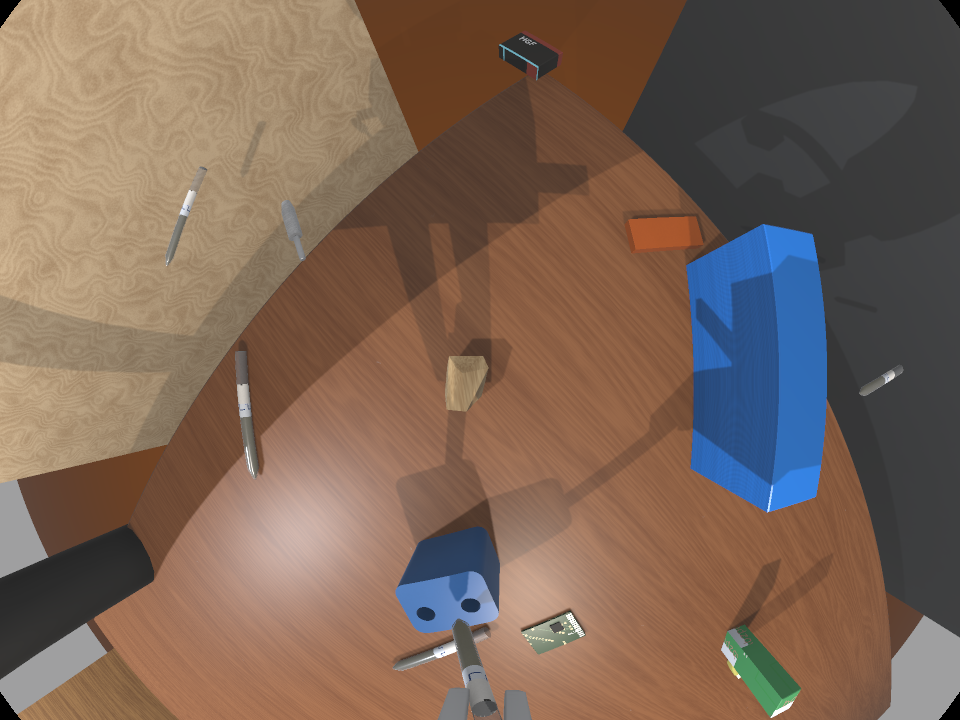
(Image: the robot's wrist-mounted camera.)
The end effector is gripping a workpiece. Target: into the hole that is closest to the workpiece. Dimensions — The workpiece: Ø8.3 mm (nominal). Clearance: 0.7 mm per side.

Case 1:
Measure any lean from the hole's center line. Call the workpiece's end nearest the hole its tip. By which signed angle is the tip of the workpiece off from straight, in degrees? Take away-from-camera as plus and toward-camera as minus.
+11.6°
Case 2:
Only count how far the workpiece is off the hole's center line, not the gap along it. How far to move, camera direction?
4 mm toward the camera.
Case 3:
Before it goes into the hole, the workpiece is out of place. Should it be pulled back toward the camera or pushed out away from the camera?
Pulled back
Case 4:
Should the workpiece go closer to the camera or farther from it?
Closer
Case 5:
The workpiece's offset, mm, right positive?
-5 mm
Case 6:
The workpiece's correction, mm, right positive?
5 mm
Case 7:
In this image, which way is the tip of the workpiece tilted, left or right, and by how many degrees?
Left, 12.2 degrees
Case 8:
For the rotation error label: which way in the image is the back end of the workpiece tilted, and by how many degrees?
Right, 12.2°
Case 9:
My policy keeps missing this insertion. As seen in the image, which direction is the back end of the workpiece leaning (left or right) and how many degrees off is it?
Right, 12.2 degrees
